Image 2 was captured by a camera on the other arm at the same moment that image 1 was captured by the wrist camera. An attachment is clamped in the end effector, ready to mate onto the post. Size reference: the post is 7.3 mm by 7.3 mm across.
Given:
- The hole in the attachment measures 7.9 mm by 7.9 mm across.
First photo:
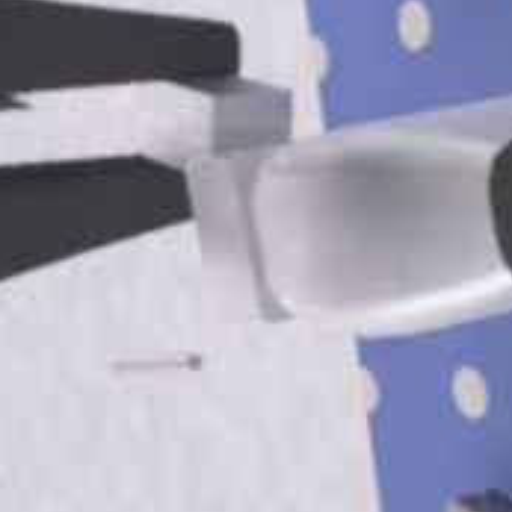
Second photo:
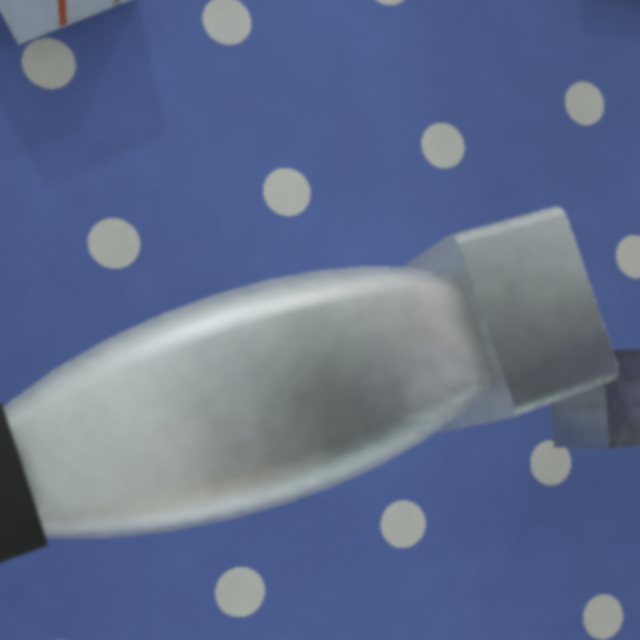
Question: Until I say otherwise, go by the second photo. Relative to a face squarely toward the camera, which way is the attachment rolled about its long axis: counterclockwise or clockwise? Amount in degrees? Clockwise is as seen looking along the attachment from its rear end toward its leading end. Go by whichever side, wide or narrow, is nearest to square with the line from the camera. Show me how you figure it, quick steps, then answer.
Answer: Across its leading end, its midline runs from (517, 229) to (572, 389)
Square to the camera, that would run from (519, 228) to (570, 390)
So it's rolled about 2° counterclockwise
Answer: counterclockwise, 2°
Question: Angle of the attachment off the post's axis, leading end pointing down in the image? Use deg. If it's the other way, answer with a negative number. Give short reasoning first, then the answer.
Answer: Leading end at (545, 309)
30 mm back along its center line: (178, 426)
If it were straight, that would be at (158, 318)
The difference has a component of 108.7 px down in the image
At about 14.99 px/mm, that's 108.7 / 14.99 = 7.3 mm
Its rear end leans asin(7.3 / 30) = 14° that way, so its leading end points up in the image
Answer: -14
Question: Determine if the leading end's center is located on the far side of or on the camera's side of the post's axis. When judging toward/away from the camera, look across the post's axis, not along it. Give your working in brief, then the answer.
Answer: The second photo: leading end at (545, 309), post at (576, 401)
The first photo: leading end at (270, 227), post at (252, 136)
Let g be the gap along the axis, d the offset away from the second photo's camera, and s the offset downward in the second photo
s ≈ -7.3 mm
In the second photo it looks 1.9 mm out along the axis: 0.82 g + 0.57 d + 0.03 s = 1.9
In the first photo it looks 3.8 mm out along the axis: 0.47 g + 0.84 d - 0.28 s = 3.8
Solving: g = 1.9 mm, d = 1.1 mm
Answer: far side
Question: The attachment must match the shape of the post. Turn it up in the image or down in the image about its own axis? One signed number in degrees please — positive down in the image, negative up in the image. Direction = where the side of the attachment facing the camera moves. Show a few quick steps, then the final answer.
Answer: Across its leading end, its midline runs from (517, 229) to (572, 389)
Matched to the post, that would run from (521, 227) to (568, 390)
So it's rolled about 5° up in the image
Answer: 5
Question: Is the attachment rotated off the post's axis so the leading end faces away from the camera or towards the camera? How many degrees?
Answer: away, 1°
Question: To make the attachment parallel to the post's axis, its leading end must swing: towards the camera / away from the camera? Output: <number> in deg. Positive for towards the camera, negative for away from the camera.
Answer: 1
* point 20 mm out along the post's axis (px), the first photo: (379, 180)
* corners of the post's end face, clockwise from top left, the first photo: (211, 96), (292, 89), (292, 176), (212, 184)
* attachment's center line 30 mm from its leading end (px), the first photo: (477, 211)
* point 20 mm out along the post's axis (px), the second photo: (335, 417)
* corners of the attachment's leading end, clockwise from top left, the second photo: (477, 252), (564, 201), (625, 377), (528, 400)
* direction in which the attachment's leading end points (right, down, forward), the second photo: [0.89, -0.29, 0.35]
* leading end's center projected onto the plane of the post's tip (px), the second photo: (564, 308)
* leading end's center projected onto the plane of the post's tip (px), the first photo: (260, 222)
